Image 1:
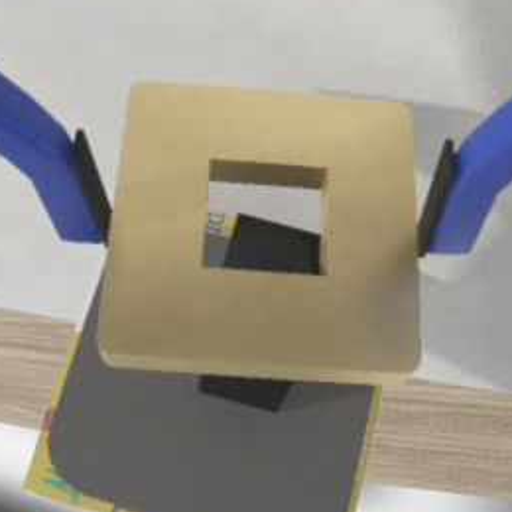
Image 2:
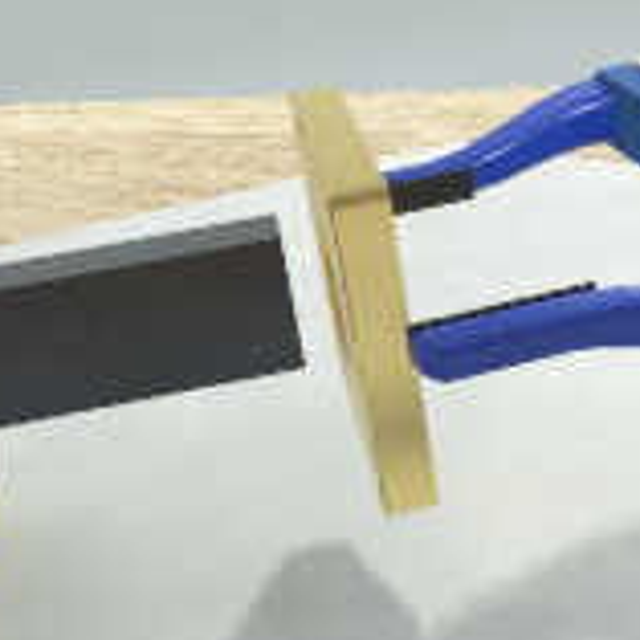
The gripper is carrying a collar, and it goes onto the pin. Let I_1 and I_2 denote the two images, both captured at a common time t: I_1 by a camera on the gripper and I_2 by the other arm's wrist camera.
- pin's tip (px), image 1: [277, 272]
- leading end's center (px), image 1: [262, 236]
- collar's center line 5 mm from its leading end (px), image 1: [265, 220]
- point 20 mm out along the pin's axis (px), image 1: [296, 210]
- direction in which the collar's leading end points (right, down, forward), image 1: [-0.05, 0.36, 0.93]
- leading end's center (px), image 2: [333, 293]
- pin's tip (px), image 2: [291, 287]
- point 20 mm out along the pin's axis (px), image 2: [447, 257]
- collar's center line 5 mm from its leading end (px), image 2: [371, 285]
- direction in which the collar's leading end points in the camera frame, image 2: [-0.97, 0.21, -0.11]
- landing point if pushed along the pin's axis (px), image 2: [293, 301]
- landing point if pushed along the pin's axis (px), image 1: [259, 251]
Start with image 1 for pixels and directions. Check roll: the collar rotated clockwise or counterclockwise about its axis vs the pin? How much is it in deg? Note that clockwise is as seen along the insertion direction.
11 degrees counterclockwise
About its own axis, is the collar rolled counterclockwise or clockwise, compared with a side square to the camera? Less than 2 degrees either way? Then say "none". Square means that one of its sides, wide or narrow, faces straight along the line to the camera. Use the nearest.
counterclockwise
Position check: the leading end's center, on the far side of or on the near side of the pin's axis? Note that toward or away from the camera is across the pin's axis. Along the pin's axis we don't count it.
far side
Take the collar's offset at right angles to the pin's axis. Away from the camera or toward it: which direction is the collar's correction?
Toward the camera.
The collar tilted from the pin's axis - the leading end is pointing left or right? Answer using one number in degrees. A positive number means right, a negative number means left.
1
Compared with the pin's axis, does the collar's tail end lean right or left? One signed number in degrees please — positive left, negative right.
1
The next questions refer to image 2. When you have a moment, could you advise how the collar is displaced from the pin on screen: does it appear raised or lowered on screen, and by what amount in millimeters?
Lowered, 2 mm
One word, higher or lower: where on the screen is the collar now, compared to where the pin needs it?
lower
